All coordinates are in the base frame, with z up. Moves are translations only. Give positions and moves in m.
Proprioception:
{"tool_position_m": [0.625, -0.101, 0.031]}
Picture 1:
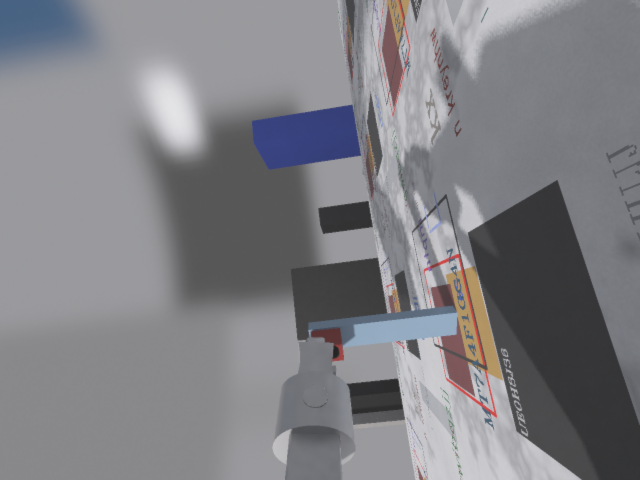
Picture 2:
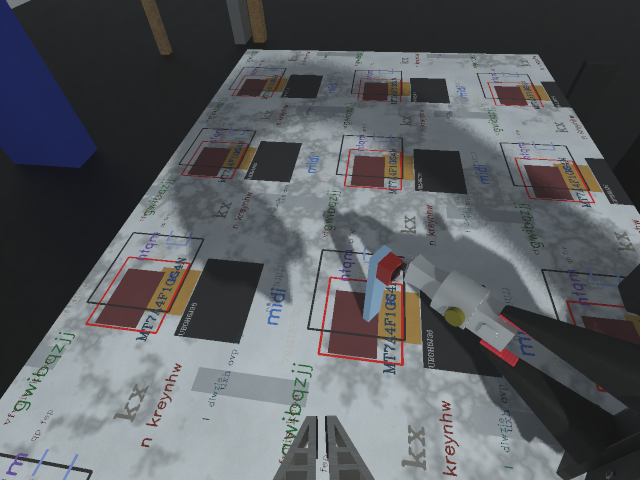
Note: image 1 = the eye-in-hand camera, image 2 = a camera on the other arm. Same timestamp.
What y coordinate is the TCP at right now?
-0.101 m
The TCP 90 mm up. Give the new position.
[0.625, -0.101, 0.121]
